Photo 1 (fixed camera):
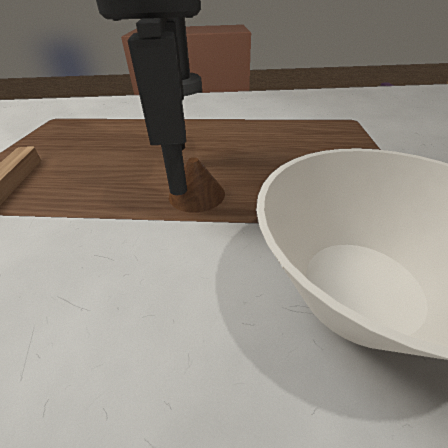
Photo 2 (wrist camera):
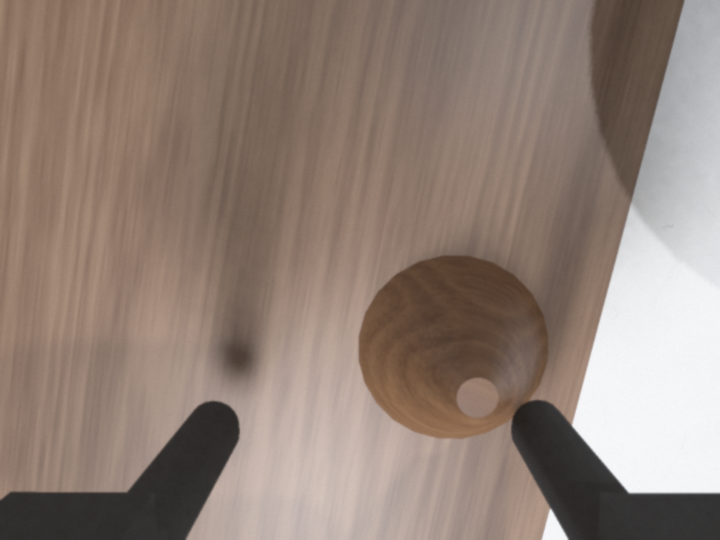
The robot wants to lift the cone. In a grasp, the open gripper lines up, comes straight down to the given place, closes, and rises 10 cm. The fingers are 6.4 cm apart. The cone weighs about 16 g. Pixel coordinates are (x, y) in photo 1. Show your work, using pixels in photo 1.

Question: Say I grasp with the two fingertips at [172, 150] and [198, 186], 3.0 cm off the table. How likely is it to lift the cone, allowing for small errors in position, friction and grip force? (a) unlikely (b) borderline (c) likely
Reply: Way in: clear.
The fingers overlap it by 0.4 cm from their tips.
They meet a corner or a slope.
That's too steep for friction to hold.
Answer: a
